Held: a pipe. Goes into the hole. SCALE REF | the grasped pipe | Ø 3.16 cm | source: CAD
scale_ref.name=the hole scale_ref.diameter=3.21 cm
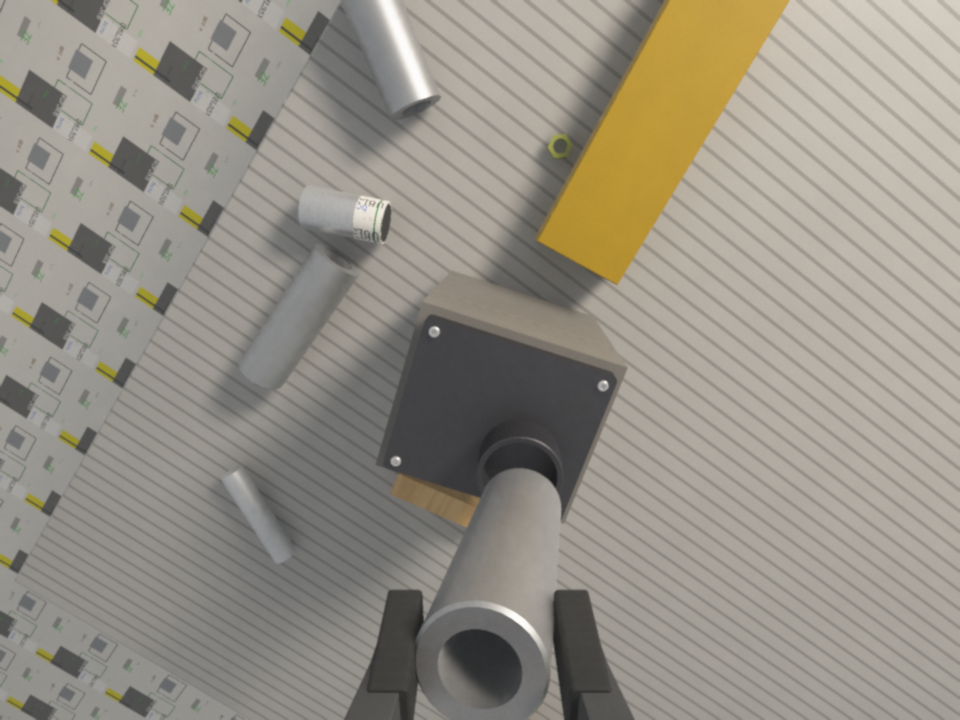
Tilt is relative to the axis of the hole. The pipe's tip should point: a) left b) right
a
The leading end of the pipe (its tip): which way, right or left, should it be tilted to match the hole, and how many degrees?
Left, 6°
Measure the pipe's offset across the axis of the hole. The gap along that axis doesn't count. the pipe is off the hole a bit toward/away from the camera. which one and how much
away, 2.7 mm
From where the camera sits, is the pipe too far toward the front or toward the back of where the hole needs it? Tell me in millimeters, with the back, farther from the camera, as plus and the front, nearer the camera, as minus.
+2.7 mm
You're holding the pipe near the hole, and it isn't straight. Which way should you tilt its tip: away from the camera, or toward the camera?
toward
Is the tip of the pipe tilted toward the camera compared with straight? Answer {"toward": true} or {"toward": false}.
{"toward": false}
